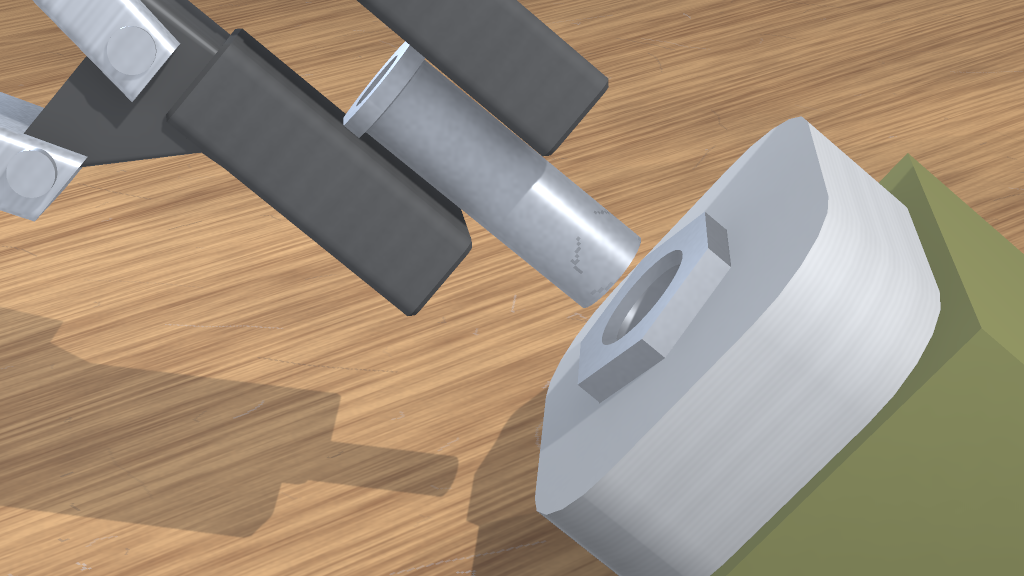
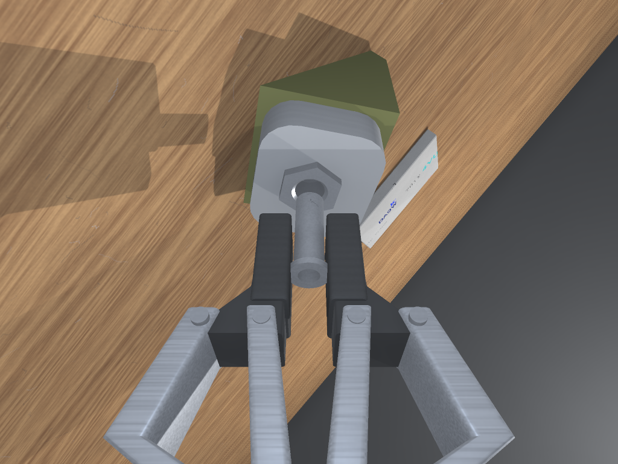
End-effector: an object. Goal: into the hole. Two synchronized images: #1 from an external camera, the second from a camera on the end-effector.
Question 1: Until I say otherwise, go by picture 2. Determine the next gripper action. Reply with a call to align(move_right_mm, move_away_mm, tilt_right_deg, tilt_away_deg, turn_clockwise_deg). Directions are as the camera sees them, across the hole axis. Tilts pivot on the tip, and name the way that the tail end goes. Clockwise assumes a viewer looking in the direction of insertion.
align(0.0, -0.4, 0, 0, 0)
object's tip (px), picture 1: (611, 272)
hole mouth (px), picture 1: (641, 297)
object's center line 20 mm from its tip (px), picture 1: (462, 150)
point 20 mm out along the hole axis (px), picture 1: (495, 176)
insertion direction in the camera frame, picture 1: [0.76, 0.62, 0.19]
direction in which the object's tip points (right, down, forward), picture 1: [0.77, 0.62, 0.19]
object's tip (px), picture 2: (309, 202)
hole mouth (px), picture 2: (309, 192)
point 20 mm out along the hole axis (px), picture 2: (309, 235)
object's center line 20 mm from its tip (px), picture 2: (309, 246)
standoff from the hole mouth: 4.3 mm
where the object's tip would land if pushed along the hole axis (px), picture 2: (309, 193)
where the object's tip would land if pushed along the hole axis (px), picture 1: (642, 298)
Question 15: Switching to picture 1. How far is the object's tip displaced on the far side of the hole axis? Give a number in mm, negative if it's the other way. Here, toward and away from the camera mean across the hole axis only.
-0.4
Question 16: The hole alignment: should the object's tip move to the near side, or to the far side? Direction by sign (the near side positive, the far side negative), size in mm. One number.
-0.4
